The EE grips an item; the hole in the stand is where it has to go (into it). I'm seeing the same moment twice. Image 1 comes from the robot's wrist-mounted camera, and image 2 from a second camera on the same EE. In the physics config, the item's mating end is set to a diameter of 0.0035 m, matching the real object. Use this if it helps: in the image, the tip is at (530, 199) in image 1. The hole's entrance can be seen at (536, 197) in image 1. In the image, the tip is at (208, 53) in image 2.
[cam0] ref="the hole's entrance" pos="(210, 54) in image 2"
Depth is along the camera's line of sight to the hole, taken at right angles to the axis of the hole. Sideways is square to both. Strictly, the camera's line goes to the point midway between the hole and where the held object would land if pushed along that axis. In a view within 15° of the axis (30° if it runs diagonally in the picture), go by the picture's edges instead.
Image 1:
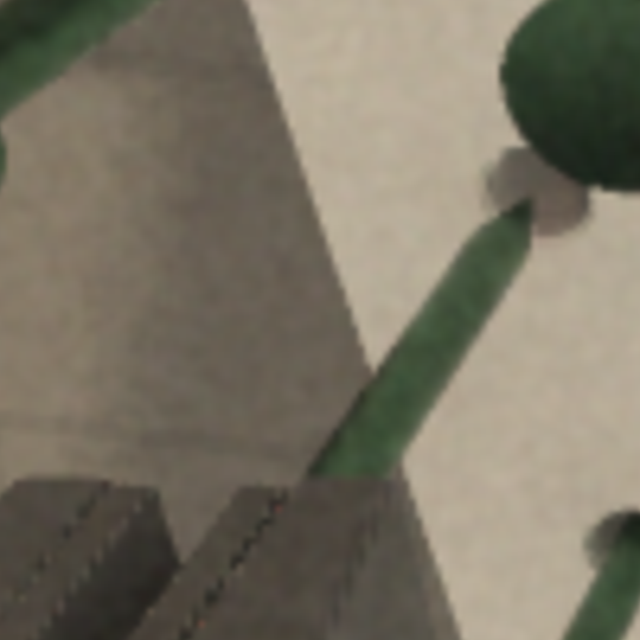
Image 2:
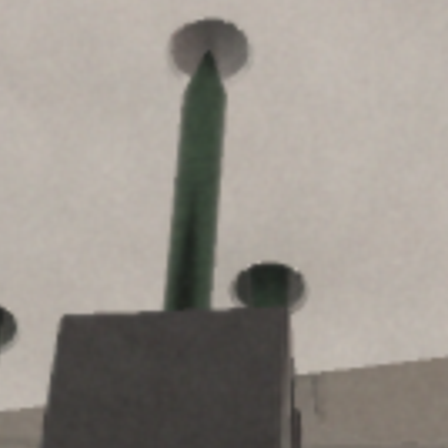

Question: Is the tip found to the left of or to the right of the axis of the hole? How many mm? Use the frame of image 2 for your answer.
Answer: left, 0.1 mm
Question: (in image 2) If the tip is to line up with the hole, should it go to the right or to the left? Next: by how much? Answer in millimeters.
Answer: right, 0.1 mm
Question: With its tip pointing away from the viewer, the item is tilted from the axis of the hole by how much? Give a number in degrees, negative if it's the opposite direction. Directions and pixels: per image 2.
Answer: -2
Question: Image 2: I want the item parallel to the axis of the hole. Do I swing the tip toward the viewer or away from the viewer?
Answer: away
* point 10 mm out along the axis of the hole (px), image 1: (464, 290)
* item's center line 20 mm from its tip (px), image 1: (388, 415)
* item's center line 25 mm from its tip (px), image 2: (188, 289)
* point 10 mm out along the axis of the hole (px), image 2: (206, 140)
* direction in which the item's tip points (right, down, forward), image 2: [0.08, -0.81, 0.58]
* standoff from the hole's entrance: 0.2 mm
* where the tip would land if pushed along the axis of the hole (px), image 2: (208, 51)
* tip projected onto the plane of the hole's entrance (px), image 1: (531, 198)
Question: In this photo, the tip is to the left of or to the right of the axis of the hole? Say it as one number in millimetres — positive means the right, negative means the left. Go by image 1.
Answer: -0.1
